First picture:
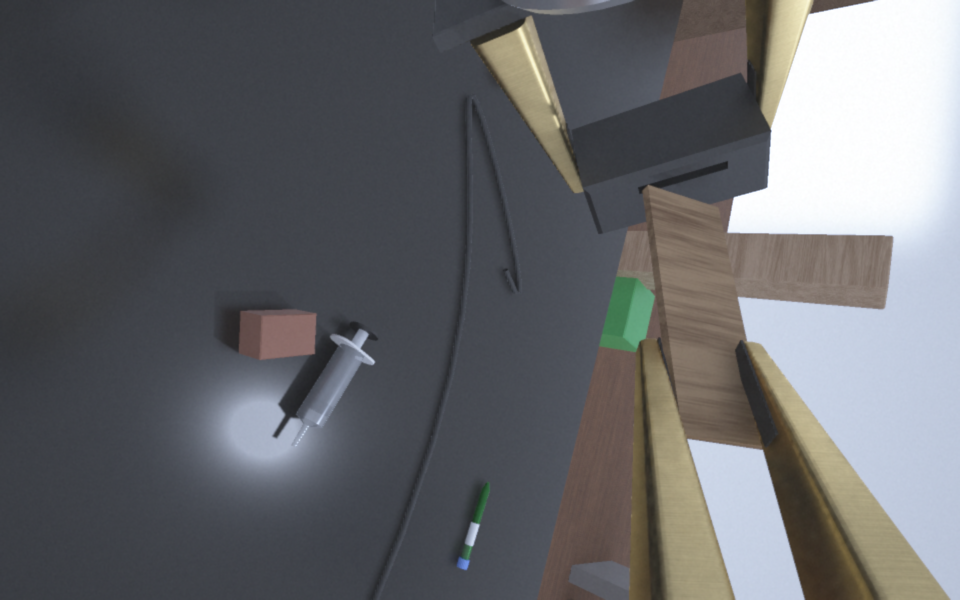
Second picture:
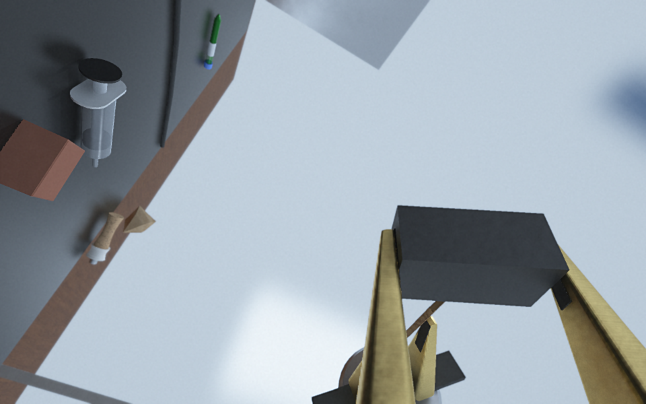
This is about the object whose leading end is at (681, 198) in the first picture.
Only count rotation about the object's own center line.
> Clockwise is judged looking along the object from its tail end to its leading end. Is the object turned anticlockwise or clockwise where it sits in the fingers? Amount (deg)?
22° clockwise
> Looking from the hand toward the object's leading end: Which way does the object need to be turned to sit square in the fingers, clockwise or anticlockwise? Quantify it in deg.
22° anticlockwise
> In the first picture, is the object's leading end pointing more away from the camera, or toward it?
away
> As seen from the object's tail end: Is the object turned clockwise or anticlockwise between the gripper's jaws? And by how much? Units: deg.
22° clockwise
